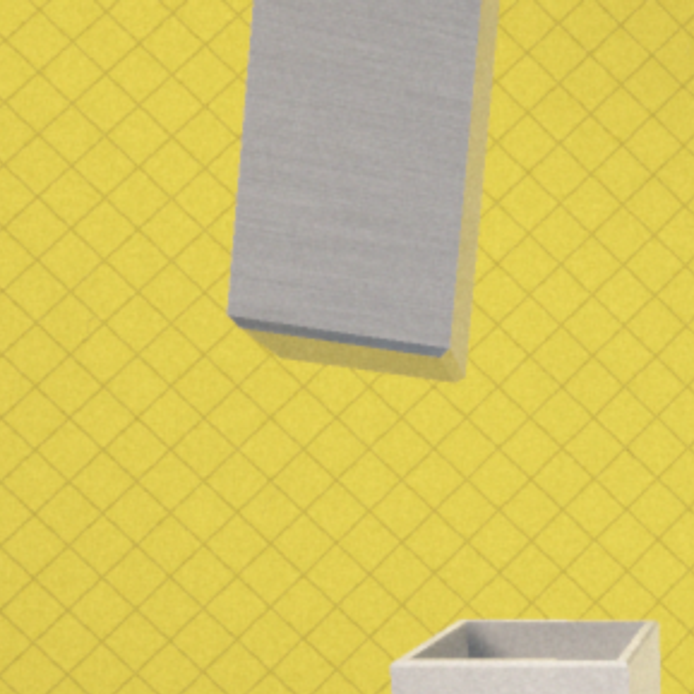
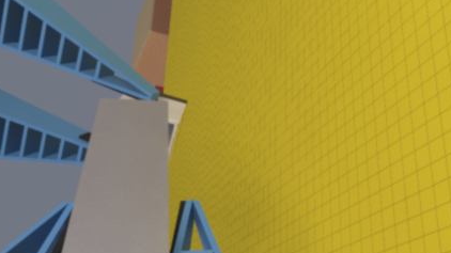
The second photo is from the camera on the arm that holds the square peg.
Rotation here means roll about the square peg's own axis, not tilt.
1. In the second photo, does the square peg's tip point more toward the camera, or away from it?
away
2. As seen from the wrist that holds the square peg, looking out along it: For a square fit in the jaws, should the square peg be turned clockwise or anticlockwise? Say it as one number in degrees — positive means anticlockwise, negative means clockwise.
7
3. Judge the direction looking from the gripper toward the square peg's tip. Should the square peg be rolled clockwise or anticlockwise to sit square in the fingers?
anticlockwise
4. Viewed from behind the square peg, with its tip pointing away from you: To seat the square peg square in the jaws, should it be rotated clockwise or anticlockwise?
anticlockwise
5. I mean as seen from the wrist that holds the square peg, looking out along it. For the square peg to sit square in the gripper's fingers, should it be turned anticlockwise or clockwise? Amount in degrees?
7 deg anticlockwise
